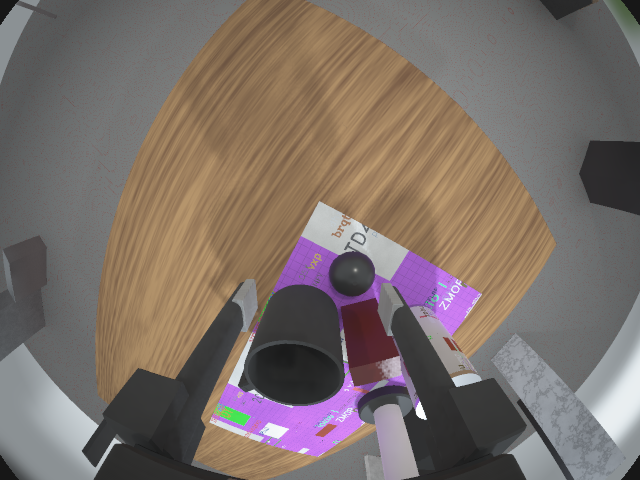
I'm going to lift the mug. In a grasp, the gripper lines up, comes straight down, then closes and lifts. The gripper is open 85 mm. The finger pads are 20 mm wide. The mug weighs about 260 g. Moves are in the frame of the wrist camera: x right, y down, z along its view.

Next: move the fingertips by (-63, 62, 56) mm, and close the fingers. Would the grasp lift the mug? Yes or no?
Yes

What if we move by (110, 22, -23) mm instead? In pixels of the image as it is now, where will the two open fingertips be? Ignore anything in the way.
(422, 331) and (513, 318)

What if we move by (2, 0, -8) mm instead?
(256, 296) and (384, 299)

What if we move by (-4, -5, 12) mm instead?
(255, 283) and (370, 287)

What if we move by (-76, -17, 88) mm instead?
(212, 258) and (287, 262)

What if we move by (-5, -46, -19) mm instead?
(239, 225) and (379, 229)

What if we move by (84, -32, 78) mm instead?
(359, 245) and (435, 246)

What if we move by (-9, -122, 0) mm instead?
(249, 126) and (364, 127)

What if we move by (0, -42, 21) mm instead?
(262, 233) and (373, 236)
